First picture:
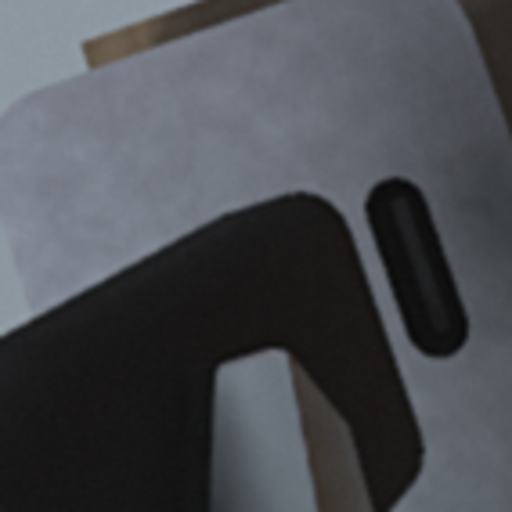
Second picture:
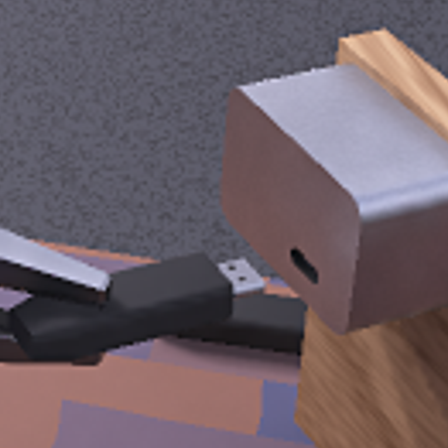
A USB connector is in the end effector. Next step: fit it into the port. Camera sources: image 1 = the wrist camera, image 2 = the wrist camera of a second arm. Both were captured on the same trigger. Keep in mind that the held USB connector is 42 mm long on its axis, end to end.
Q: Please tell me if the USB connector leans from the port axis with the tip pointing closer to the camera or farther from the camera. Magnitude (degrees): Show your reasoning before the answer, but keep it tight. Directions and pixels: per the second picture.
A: If it were straight, the USB connector would be seen about 64° from end-on
It's seen about 64° from end-on
Its tail end leans 64 - 64 = 0°
So: 0 degrees

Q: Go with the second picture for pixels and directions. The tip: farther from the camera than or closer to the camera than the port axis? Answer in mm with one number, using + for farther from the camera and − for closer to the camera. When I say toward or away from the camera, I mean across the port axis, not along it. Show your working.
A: The second picture: tip at (254, 274), port at (304, 265)
The first picture: tip at (353, 315), port at (416, 267)
Let g be the gap along the axis, d the offset away from the second picture's camera, and s the offset downward in the second picture
s ≈ -0.6 mm
In the second picture it looks 8.3 mm out along the axis: 0.89 g + 0.46 d = 8.3
In the first picture it looks -0.2 mm across the axis (down is positive): 0.96 d - 0.29 s = -0.2
Solving: g = 9.5 mm, d = -0.4 mm
So: -0.4
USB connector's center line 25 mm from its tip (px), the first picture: (164, 471)
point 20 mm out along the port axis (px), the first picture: (302, 366)
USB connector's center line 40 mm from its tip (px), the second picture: (32, 331)
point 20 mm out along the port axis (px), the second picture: (197, 292)
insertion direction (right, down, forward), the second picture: [0.92, -0.23, 0.31]
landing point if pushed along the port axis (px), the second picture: (304, 262)
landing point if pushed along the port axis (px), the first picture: (404, 272)

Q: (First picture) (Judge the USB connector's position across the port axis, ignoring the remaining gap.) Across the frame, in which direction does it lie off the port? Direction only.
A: left

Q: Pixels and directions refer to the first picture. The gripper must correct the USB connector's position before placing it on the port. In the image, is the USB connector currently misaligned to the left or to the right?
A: To the left
